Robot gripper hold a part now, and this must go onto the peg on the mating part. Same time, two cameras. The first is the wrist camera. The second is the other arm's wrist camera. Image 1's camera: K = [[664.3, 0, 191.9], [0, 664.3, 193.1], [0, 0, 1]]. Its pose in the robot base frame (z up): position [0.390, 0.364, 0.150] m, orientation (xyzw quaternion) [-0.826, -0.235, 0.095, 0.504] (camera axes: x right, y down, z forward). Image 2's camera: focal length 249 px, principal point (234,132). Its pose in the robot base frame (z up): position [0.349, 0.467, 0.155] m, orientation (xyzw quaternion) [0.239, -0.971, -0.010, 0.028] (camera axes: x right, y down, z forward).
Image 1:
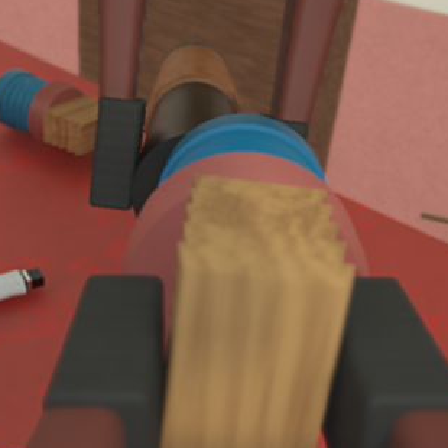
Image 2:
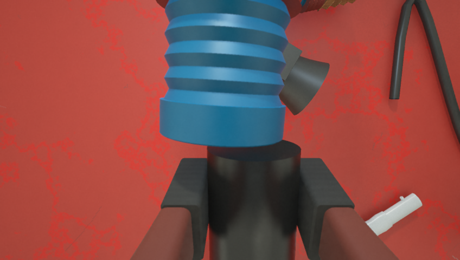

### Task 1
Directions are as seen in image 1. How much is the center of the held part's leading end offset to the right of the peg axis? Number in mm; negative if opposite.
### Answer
9

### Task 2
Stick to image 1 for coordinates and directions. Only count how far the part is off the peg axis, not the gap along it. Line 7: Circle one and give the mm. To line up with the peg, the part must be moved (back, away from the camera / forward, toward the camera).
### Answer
Back, away from the camera, 1 mm

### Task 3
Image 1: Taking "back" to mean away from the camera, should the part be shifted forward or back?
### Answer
back

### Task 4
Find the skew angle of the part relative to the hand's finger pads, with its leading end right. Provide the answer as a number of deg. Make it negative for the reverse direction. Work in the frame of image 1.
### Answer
3

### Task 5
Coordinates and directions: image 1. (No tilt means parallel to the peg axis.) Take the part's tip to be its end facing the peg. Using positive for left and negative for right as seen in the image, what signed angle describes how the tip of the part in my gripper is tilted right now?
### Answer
-4°

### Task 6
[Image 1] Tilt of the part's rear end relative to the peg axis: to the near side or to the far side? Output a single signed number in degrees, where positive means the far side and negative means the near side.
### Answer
1

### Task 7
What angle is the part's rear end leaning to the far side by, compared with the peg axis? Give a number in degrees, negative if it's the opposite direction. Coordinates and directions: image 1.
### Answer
1

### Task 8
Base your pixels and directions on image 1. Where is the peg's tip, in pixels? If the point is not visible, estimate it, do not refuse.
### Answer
(195,196)

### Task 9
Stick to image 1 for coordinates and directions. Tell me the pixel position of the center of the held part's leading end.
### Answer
(241,193)

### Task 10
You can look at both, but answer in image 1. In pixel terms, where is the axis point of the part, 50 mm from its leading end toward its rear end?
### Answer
(243,331)

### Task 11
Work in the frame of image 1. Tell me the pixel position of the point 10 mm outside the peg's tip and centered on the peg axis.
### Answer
(195,213)

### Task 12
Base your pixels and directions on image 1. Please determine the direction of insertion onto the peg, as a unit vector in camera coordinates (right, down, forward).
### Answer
[0.00, -0.32, 0.95]

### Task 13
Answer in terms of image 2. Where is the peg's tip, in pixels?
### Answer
(253,146)

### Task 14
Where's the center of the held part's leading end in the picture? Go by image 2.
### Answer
(221,133)

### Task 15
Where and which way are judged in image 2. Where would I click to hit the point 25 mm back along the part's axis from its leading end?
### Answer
(227,31)

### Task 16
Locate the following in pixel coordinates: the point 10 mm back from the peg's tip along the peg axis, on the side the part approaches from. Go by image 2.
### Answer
(253,110)

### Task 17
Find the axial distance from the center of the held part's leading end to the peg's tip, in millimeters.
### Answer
5 mm

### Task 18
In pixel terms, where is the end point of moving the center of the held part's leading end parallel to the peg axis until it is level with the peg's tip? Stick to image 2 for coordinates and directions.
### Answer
(222,149)

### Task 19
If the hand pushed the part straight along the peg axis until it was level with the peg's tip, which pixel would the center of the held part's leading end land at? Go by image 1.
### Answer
(240,185)

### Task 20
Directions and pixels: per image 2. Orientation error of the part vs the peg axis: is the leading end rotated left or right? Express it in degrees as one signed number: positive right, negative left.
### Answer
-4

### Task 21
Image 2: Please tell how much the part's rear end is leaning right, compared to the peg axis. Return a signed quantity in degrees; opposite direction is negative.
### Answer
4
